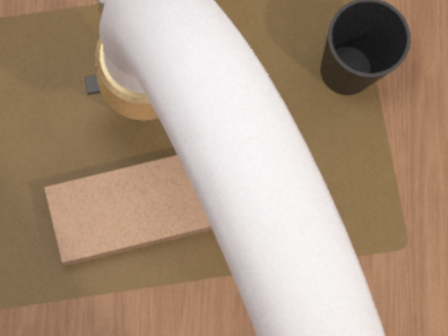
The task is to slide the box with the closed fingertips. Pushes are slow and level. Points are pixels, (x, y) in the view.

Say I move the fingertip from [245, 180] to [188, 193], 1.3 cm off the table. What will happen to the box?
It slides along with almost no turn.

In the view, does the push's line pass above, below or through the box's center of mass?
Through it

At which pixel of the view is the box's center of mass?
[131, 208]

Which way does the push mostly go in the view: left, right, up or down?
left
